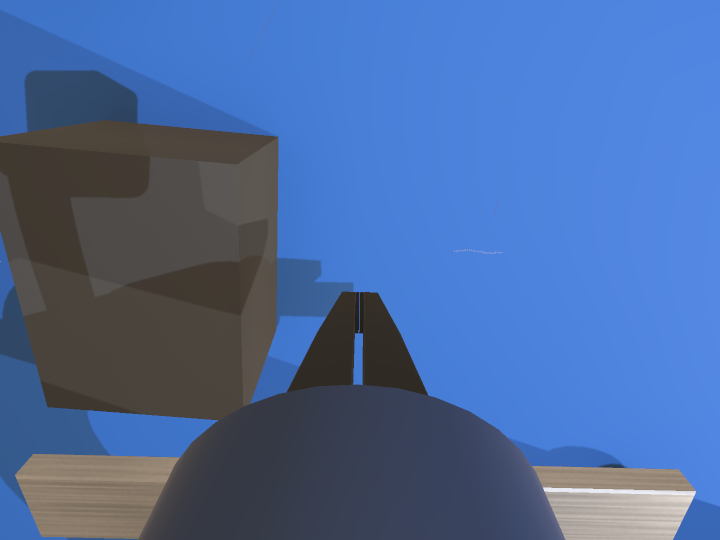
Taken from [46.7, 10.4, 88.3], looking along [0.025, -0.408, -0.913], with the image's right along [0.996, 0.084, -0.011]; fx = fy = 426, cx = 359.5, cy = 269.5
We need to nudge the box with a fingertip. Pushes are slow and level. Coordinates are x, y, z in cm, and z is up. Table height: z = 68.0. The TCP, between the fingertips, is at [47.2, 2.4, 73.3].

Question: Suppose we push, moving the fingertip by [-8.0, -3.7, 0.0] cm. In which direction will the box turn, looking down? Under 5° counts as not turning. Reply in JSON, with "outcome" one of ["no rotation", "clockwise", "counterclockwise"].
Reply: {"outcome": "clockwise"}

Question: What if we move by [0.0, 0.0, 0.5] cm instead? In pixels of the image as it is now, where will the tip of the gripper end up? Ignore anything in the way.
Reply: [359, 306]
